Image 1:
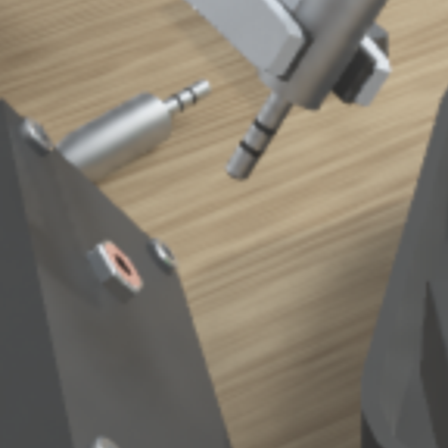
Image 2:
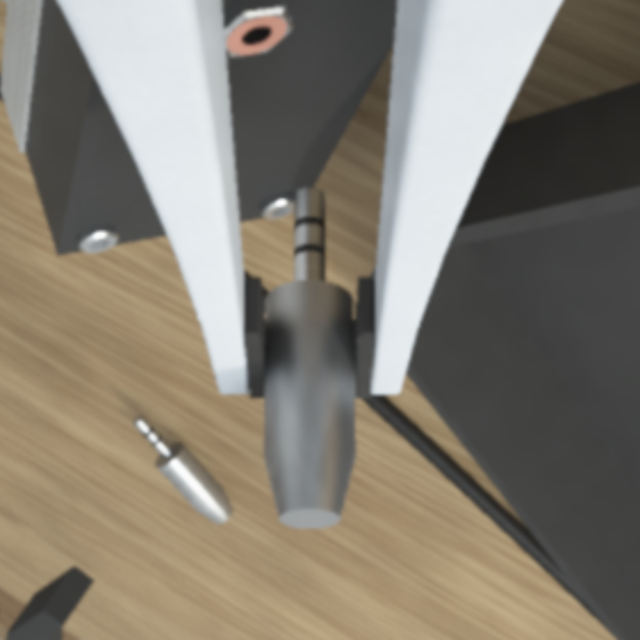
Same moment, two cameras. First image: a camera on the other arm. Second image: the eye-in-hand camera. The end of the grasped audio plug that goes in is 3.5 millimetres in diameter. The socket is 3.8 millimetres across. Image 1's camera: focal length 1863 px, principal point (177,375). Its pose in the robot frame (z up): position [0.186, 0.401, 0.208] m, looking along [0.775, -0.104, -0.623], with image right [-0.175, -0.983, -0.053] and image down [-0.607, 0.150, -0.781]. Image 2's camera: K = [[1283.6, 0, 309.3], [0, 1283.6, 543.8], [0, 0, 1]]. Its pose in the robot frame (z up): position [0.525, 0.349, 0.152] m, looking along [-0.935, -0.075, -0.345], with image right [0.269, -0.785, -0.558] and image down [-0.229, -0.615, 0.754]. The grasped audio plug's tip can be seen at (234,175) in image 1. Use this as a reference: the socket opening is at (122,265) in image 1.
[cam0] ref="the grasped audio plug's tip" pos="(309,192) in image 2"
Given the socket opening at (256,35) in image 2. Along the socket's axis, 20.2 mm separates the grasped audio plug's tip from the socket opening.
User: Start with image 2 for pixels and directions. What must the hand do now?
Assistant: Swing the grasped audio plug's back end 16 degrees right and 12 degrees away from the camera, pivoting on its leading end. Then guide it straight in.
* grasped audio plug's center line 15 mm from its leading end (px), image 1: (291,83)
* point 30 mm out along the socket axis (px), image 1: (291,131)
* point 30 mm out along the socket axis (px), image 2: (337,270)
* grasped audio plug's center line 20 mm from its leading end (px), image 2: (309,351)
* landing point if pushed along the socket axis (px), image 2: (255,35)
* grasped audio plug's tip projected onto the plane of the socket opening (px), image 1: (122,264)
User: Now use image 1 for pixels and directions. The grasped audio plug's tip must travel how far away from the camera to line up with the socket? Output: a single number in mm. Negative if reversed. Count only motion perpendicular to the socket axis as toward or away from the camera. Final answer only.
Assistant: 0.0
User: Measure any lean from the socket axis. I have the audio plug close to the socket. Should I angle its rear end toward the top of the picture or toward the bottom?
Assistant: Bottom
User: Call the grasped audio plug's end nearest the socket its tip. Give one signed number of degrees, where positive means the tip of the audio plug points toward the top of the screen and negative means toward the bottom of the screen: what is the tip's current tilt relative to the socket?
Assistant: -19
